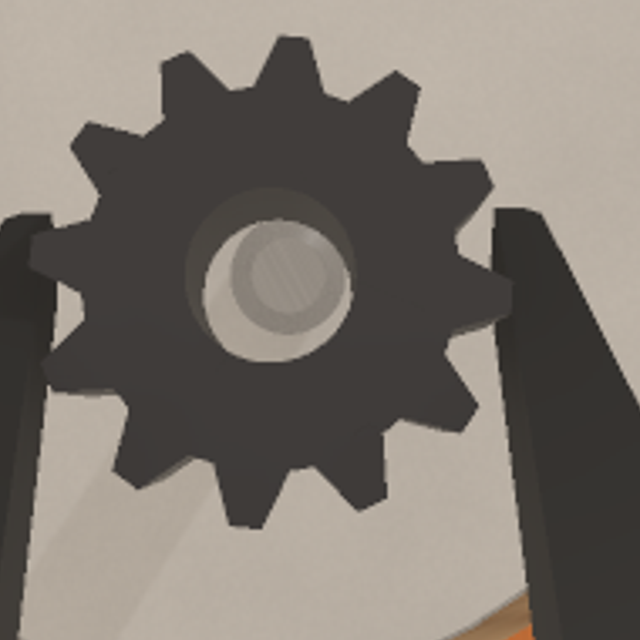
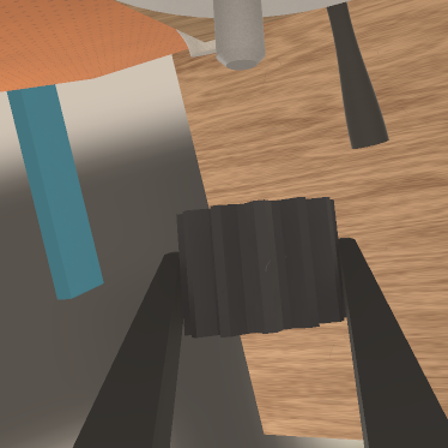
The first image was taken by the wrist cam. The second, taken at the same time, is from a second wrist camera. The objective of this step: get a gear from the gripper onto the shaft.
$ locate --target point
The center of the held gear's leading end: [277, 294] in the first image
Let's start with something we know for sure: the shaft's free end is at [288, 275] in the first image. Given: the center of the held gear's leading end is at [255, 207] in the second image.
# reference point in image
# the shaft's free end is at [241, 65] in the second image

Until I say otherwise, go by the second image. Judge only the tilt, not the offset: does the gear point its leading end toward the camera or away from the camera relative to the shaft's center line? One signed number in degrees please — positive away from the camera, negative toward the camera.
-4

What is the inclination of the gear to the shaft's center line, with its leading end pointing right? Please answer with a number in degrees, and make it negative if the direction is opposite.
-1

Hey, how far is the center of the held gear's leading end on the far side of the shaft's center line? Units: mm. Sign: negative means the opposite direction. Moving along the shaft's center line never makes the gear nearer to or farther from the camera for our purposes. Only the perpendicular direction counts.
-1.6

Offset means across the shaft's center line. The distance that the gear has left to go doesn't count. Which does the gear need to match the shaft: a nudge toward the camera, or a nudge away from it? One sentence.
It needs a nudge away from the camera.

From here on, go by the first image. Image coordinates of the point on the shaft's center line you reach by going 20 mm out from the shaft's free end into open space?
[288, 274]

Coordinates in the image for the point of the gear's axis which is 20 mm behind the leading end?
[271, 277]

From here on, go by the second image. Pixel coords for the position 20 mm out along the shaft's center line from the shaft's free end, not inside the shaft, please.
[247, 154]

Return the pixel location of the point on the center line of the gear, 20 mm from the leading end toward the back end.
[265, 308]

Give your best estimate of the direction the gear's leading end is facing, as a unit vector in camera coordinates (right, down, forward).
[-0.10, -0.97, 0.22]

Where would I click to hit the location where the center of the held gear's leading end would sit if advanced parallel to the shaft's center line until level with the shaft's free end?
[245, 62]

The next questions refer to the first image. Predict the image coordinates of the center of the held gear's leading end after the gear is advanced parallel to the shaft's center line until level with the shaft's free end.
[278, 292]

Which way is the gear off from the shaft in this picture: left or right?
left

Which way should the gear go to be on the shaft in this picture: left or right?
right
